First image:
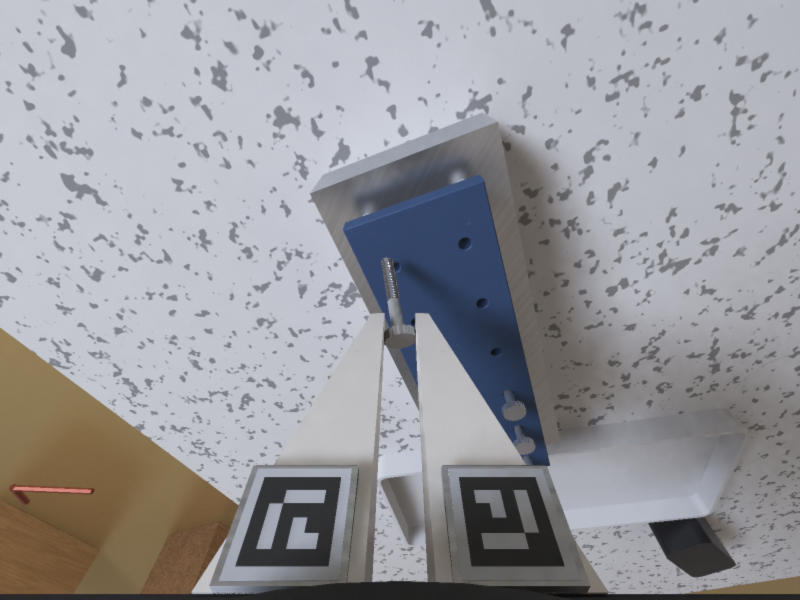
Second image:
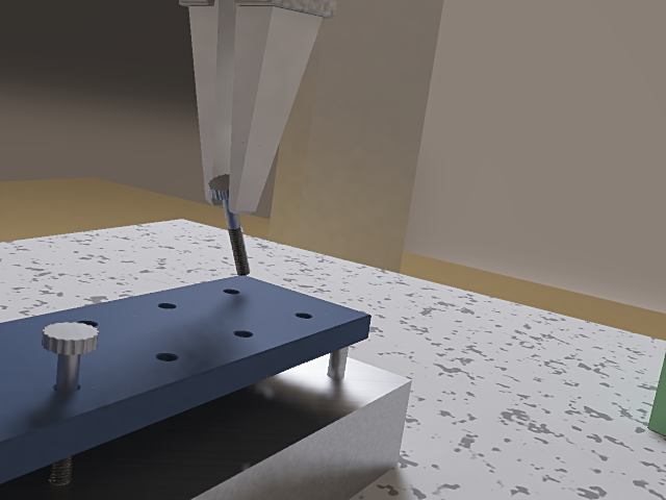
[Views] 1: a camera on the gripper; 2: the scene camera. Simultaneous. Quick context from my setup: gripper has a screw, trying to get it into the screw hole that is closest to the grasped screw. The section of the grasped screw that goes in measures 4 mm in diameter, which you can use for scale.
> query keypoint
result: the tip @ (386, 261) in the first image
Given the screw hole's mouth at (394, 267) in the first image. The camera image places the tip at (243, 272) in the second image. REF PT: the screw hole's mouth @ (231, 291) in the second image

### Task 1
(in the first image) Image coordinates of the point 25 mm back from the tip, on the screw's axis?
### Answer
(398, 327)

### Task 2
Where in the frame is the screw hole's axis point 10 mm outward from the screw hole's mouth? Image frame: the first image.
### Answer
(393, 281)

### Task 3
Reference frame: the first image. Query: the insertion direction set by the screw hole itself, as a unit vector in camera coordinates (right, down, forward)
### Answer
[0.00, -0.55, 0.84]

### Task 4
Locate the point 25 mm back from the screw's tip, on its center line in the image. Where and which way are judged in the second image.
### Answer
(228, 197)

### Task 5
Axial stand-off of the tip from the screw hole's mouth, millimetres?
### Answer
4.8 mm

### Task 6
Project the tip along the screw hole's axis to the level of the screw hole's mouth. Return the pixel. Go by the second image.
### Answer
(241, 288)

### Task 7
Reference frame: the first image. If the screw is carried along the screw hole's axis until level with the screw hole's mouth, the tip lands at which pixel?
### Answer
(387, 254)

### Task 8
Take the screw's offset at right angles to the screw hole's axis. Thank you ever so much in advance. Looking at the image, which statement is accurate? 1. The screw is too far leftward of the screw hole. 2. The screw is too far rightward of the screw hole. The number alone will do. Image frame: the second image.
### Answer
2

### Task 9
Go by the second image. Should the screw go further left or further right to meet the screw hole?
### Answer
left

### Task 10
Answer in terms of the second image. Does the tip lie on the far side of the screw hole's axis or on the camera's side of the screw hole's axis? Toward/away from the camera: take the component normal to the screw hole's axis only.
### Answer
Far side

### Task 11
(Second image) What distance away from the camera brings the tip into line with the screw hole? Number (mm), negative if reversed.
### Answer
-4.4

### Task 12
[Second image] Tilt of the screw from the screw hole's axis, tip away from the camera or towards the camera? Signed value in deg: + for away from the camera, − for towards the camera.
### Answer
+21

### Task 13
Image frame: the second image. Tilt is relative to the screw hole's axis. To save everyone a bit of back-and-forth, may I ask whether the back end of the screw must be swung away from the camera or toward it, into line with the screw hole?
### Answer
Away

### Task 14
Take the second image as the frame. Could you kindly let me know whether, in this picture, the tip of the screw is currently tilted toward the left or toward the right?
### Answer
The tip is tilted toward the right.
